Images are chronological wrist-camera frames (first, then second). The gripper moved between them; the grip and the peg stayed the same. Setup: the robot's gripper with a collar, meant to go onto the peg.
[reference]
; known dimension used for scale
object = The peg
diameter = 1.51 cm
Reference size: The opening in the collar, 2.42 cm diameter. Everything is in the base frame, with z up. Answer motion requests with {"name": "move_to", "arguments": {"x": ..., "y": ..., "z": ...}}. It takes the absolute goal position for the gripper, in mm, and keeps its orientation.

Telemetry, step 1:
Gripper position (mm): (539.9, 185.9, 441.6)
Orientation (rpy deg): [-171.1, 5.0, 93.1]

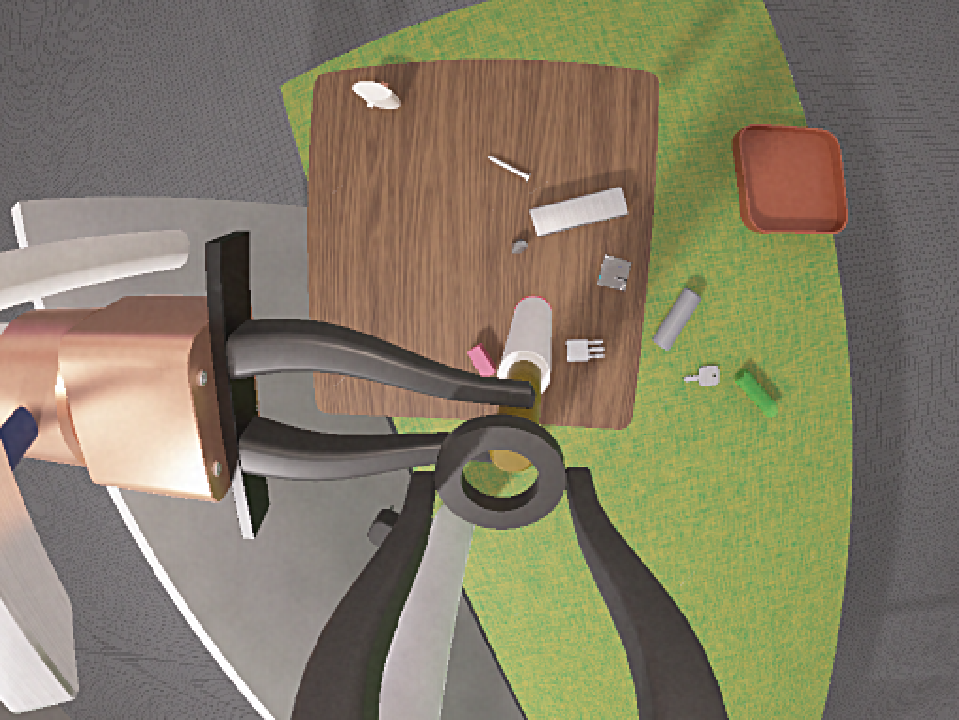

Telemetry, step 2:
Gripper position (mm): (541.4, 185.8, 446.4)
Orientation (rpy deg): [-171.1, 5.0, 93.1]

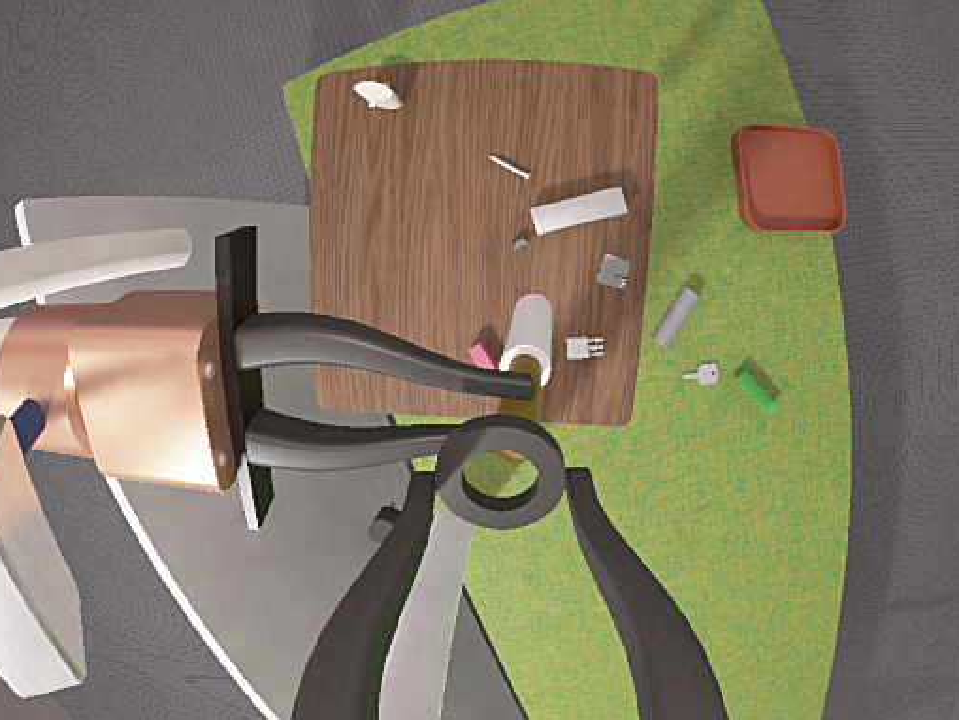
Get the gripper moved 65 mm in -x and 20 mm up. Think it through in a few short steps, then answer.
Now at (541.4, 185.8, 446.4)
Move by (-65.0, 0.0, 20.0)
x: 541.4 - 65.0 = 476.4
y: 185.8 + 0.0 = 185.8
z: 446.4 + 20.0 = 466.4
=> {"name": "move_to", "arguments": {"x": 476.4, "y": 185.8, "z": 466.4}}
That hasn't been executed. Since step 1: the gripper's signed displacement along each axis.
(1.5, -0.1, 4.8)
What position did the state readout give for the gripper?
(541.4, 185.8, 446.4)
